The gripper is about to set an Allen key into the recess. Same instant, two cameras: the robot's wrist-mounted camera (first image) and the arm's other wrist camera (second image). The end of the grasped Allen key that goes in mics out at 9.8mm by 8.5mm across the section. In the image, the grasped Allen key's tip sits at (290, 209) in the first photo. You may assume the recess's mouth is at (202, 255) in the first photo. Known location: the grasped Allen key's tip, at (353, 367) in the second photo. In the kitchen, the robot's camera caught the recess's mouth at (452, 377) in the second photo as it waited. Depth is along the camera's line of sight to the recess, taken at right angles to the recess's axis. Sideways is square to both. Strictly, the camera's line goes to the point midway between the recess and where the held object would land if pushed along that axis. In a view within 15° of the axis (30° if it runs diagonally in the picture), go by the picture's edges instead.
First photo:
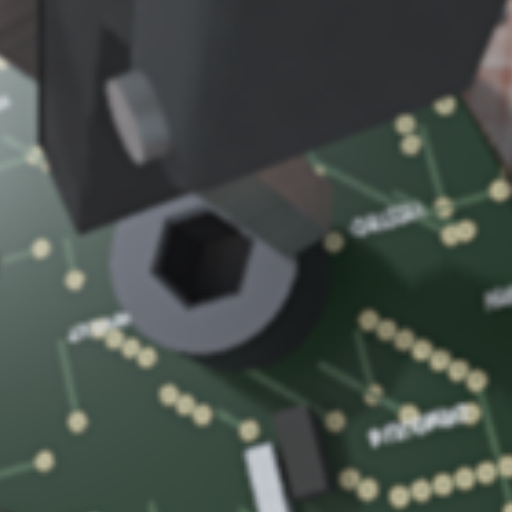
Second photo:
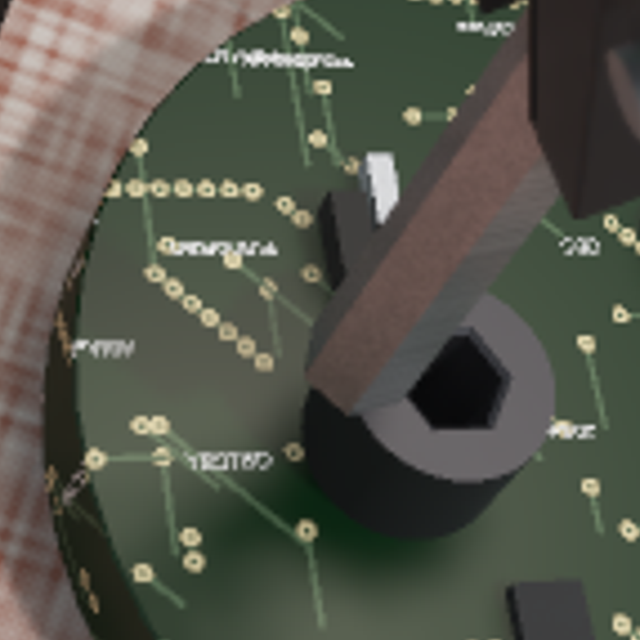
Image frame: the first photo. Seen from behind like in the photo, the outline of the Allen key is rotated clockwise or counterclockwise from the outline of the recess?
counterclockwise

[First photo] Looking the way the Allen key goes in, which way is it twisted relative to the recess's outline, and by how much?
Counterclockwise, 11.8°

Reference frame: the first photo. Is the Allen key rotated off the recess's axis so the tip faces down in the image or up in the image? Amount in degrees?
0.0°

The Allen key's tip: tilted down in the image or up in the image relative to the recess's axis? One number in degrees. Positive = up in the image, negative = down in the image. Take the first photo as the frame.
0.0

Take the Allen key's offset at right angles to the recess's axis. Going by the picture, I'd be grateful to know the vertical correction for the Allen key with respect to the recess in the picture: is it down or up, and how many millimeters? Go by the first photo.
Down, 3 mm

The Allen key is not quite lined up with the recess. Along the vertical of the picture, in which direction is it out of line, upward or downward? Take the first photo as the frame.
Upward

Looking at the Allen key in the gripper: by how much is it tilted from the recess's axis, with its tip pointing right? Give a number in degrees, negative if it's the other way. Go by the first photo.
0.0

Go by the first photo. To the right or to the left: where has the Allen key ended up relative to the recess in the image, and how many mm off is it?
To the right, 10 mm

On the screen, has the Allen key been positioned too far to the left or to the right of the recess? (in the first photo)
It has been positioned too far to the right.
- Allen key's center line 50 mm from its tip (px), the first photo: (110, 67)
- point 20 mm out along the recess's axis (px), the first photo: (134, 212)
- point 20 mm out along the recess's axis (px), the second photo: (539, 269)
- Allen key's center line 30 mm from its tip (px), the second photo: (482, 189)
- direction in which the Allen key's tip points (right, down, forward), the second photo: [-0.41, 0.54, 0.73]
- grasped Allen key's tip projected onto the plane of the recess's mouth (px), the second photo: (339, 387)
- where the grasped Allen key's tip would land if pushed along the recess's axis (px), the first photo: (300, 217)

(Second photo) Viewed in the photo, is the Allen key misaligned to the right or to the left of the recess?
Left

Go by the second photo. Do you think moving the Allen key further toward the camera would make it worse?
Yes

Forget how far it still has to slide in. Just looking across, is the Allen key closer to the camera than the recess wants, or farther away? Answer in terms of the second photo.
closer
